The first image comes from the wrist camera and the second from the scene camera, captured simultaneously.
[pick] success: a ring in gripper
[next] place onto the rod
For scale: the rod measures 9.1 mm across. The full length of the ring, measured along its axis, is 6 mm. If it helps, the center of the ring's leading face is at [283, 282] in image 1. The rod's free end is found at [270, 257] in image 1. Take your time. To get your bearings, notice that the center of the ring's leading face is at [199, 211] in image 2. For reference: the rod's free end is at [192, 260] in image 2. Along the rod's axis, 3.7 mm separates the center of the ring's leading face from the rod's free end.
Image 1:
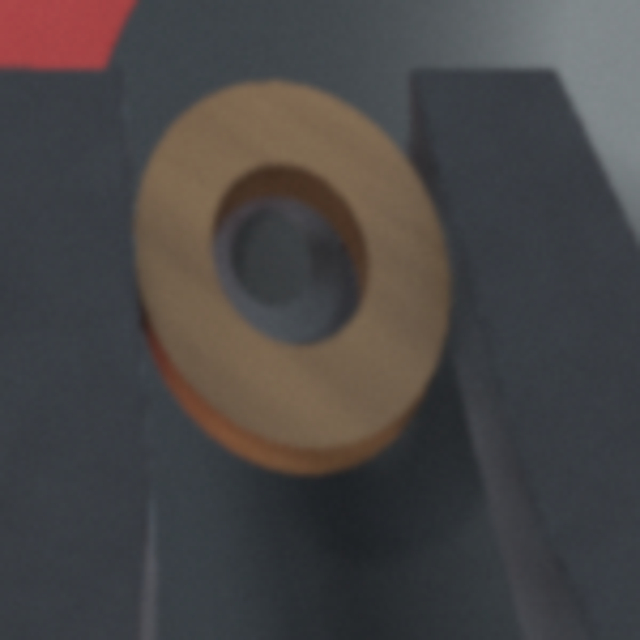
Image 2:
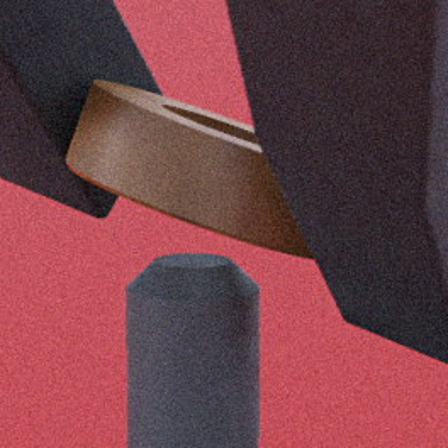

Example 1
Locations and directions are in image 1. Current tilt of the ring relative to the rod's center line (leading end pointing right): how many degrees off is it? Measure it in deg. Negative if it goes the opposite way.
-15
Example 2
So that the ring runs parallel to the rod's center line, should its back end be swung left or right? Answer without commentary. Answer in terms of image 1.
Left
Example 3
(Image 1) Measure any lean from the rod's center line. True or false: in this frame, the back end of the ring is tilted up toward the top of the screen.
True
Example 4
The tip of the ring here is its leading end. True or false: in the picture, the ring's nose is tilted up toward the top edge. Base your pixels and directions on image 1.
False
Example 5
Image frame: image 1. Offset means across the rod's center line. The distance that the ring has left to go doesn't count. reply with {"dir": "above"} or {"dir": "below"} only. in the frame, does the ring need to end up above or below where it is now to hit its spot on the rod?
{"dir": "above"}
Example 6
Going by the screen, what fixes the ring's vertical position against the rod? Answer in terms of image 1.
Bring it higher
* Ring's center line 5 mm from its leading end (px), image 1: [288, 255]
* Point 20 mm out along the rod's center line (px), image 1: [204, 229]
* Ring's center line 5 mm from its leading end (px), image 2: [224, 141]
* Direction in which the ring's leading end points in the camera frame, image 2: [-0.34, 0.93, 0.16]
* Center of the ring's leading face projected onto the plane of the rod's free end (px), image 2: [199, 265]
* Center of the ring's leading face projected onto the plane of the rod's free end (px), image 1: [294, 286]
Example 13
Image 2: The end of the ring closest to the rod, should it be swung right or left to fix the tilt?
It should be swung right.
